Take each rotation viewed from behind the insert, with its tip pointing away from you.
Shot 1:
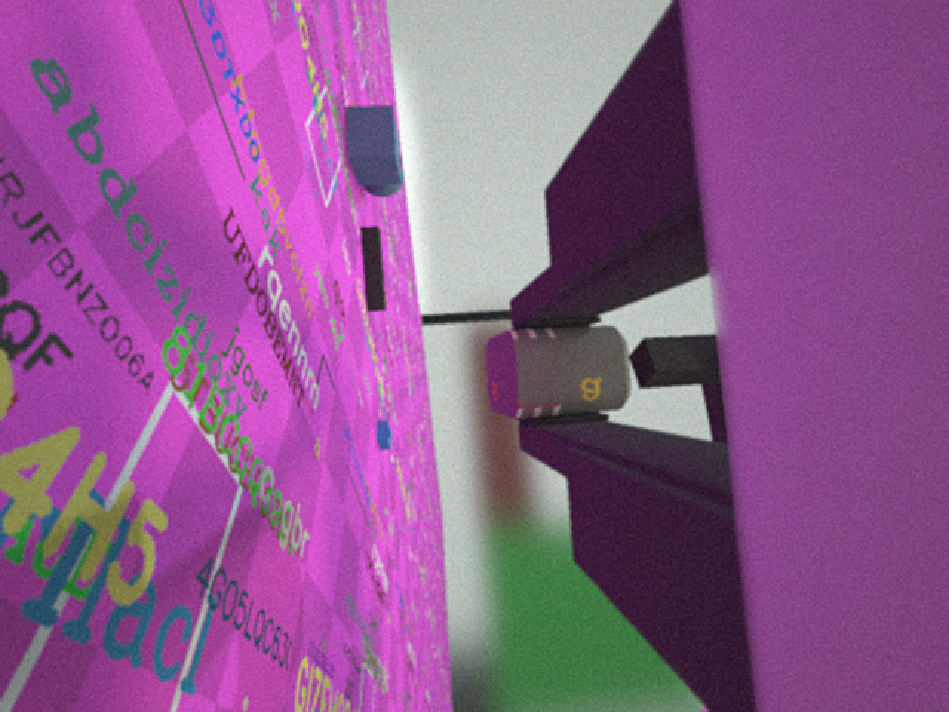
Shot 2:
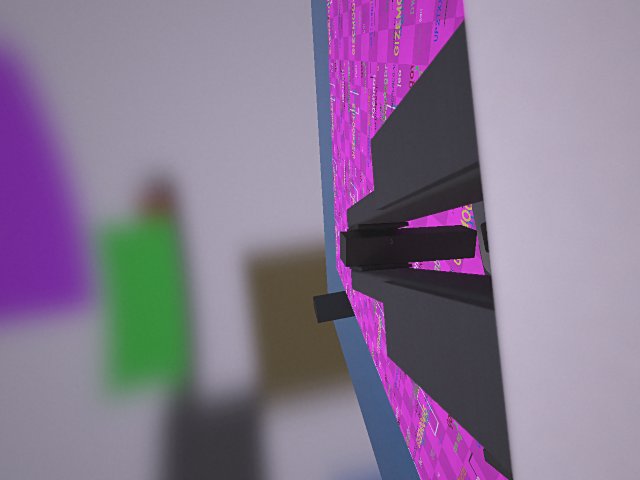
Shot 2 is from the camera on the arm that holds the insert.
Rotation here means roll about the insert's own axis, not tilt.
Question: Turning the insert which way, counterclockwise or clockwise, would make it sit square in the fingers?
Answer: Counterclockwise
